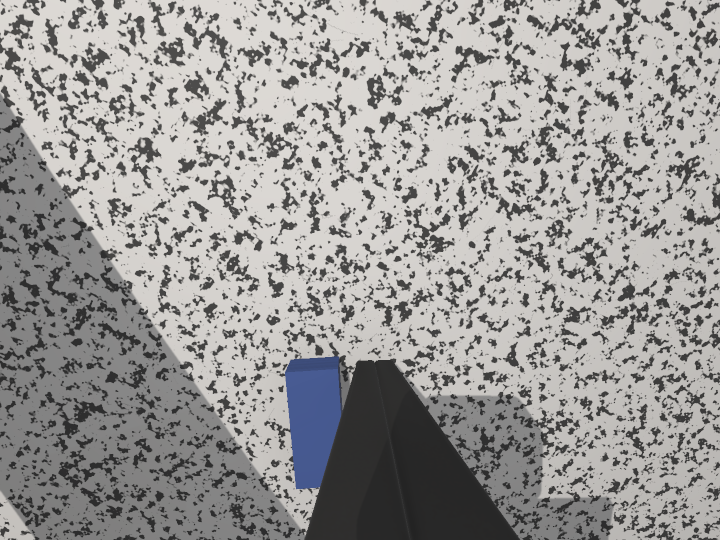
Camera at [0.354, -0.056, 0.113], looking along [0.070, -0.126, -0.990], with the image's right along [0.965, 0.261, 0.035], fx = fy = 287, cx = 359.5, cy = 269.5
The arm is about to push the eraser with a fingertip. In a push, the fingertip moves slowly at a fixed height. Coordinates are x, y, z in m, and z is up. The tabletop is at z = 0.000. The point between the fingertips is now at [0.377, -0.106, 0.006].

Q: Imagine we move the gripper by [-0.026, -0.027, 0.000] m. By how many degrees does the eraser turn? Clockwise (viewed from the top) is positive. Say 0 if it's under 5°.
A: -49

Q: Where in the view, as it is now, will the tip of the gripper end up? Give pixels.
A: [295, 413]

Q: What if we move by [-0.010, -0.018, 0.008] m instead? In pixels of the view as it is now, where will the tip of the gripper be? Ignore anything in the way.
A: [338, 415]

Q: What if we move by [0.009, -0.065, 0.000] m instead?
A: [353, 511]

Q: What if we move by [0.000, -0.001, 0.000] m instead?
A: [373, 370]

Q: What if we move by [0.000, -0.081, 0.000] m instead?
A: [324, 539]

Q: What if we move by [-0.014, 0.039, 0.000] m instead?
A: [367, 264]
